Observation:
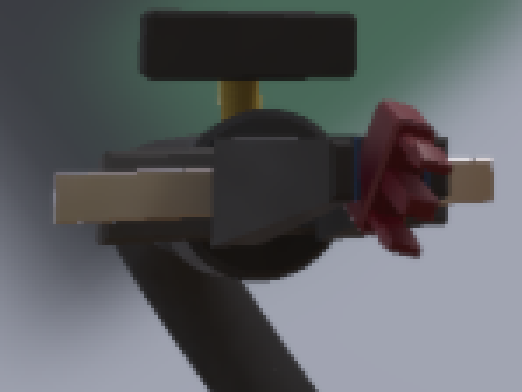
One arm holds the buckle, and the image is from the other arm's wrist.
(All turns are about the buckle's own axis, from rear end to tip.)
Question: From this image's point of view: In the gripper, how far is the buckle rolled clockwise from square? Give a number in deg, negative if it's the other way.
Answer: 16
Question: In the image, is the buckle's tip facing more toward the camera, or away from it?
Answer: Toward
